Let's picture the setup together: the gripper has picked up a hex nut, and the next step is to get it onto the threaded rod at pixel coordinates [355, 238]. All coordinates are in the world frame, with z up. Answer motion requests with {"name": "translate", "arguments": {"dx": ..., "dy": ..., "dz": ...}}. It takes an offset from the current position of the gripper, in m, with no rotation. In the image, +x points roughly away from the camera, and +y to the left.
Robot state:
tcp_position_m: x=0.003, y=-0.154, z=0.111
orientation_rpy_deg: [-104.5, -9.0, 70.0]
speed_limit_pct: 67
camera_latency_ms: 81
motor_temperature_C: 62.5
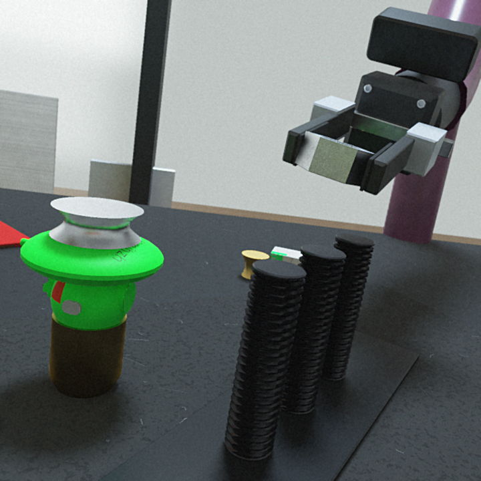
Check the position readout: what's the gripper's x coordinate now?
0.003
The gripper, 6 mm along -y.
{"name": "translate", "arguments": {"dx": 0.000, "dy": -0.006, "dz": 0.000}}
